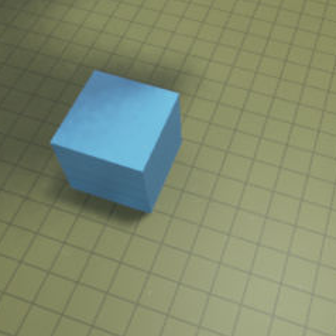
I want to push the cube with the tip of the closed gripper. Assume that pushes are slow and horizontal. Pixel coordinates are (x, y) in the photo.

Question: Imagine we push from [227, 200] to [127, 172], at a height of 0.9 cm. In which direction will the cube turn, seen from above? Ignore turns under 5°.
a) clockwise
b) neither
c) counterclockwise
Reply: a
